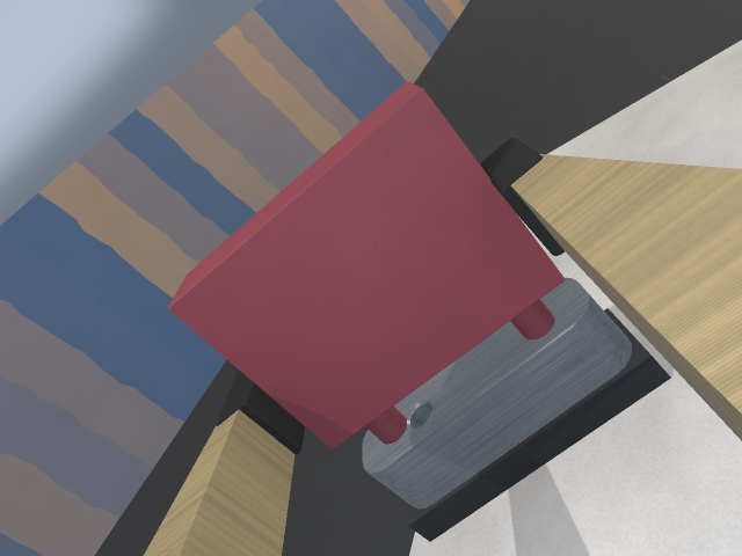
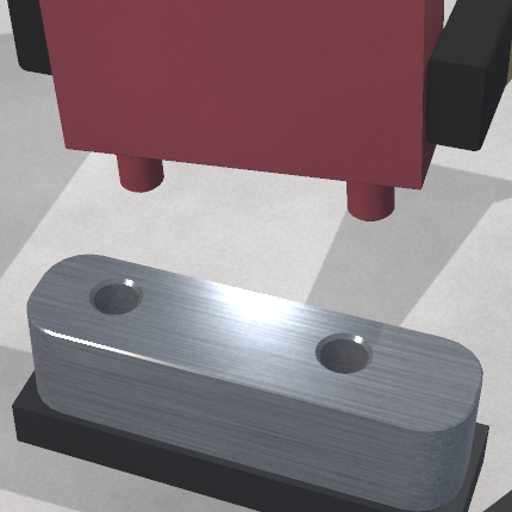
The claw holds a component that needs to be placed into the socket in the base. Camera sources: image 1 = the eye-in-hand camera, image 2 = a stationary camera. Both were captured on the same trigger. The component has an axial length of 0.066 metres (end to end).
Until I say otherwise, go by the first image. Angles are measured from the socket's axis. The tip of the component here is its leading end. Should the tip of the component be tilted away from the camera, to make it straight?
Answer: No
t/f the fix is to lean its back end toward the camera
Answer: false
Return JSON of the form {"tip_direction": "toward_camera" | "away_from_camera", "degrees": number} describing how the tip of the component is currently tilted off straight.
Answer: {"tip_direction": "away_from_camera", "degrees": 1.5}
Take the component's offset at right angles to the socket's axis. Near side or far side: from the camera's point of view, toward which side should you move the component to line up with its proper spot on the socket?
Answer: Far side
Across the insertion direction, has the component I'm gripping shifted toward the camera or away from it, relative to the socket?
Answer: It has shifted toward the camera.
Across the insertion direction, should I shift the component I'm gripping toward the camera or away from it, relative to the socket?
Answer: I should shift it away from the camera.
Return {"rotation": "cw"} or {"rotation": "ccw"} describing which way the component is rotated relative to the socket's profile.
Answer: {"rotation": "ccw"}
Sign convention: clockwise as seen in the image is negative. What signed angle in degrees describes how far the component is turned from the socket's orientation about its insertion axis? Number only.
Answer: 2.8
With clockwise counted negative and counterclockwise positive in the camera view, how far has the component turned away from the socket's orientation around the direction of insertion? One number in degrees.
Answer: +2.8°
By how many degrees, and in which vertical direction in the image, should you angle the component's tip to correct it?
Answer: 4.0° up
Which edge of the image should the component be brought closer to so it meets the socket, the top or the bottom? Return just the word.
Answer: top
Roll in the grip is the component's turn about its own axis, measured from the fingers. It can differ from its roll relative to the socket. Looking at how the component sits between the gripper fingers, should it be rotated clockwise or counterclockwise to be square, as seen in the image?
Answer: Clockwise
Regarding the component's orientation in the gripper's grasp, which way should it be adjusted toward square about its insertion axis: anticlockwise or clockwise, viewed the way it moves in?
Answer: Clockwise
